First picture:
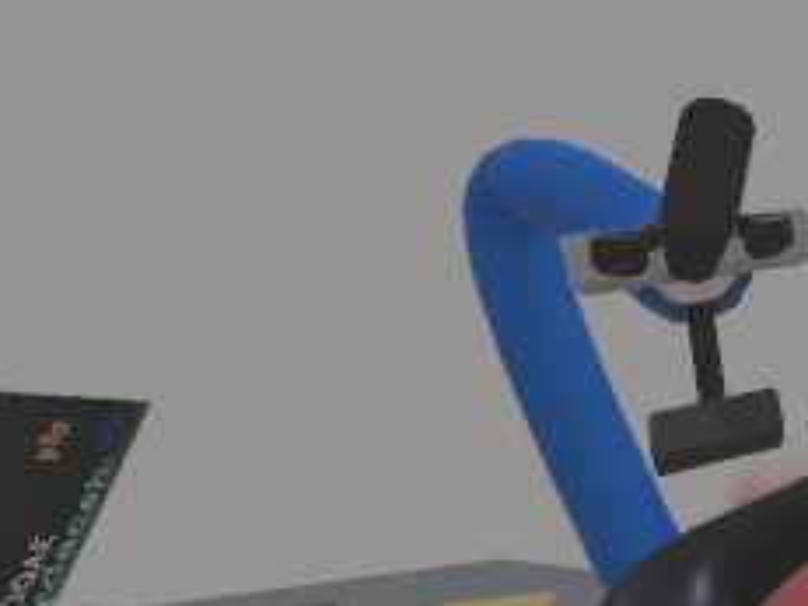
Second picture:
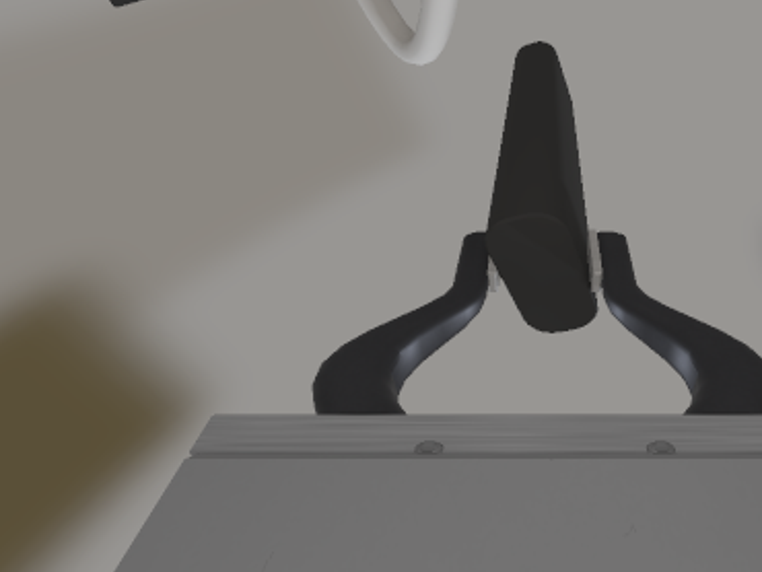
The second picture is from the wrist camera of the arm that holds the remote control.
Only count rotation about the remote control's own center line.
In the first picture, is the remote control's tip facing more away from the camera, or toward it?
Toward

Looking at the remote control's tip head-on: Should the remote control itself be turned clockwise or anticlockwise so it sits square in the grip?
Anticlockwise

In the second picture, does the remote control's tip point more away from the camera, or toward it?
Away
